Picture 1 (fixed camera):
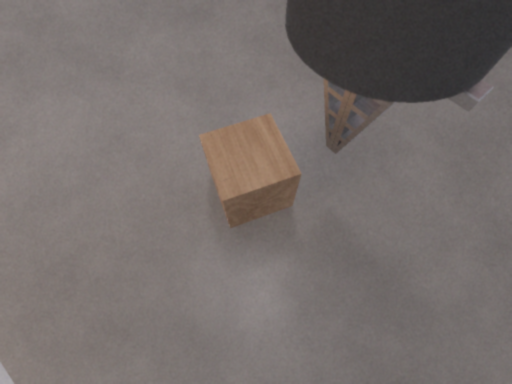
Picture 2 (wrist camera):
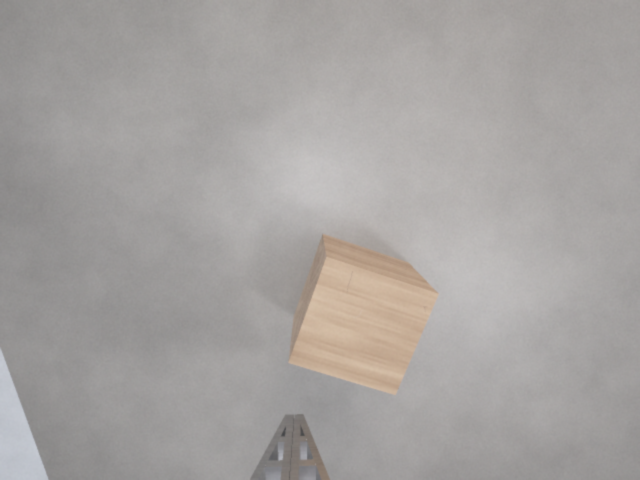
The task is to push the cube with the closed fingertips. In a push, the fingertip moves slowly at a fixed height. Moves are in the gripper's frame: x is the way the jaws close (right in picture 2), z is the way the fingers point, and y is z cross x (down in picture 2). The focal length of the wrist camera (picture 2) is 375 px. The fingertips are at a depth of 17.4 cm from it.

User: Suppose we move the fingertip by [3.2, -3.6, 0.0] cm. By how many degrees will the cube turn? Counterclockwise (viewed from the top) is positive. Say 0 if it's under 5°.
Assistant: 20

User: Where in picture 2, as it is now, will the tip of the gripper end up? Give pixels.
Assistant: [364, 349]

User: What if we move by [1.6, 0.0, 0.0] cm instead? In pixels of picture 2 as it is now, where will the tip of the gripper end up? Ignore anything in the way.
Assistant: [328, 421]

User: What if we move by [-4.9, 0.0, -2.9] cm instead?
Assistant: [164, 478]

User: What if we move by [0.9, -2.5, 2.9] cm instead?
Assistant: [312, 342]

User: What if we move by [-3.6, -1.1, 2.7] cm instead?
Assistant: [227, 371]

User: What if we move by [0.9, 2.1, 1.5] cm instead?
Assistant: [314, 438]

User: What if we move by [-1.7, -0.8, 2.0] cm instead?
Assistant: [261, 383]
